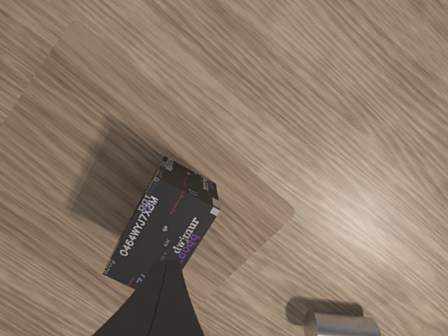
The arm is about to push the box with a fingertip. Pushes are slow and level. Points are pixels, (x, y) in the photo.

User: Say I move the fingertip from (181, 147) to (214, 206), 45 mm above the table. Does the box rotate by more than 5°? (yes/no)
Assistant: yes
